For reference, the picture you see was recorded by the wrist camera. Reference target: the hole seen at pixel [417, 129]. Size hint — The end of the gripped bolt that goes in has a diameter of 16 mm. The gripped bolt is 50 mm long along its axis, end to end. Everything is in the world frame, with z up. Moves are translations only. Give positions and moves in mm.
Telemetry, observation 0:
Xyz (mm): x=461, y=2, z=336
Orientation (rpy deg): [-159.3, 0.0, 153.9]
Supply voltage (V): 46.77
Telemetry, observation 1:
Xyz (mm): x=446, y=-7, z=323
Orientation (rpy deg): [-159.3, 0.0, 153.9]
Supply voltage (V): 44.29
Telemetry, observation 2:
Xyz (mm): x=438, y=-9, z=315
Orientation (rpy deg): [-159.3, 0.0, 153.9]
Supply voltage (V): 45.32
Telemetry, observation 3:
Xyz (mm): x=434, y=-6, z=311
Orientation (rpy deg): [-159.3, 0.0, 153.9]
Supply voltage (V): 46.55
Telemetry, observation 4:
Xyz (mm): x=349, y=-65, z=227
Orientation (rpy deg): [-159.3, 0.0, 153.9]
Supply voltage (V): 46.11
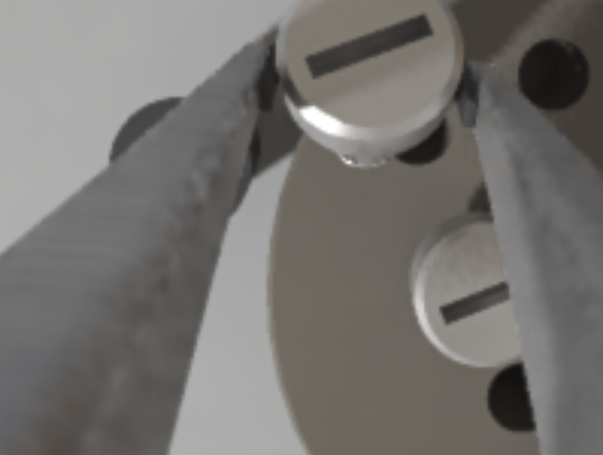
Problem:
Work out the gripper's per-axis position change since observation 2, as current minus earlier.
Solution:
x=-89, y=-56, z=-88
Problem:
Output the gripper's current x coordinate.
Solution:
349 mm
